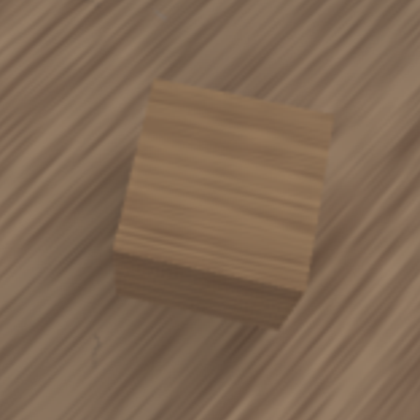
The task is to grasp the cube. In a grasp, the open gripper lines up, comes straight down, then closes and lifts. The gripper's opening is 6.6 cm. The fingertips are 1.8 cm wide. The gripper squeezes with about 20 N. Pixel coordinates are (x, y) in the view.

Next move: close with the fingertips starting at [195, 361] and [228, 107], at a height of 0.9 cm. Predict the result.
It's held firmly, and lifts cleanly.
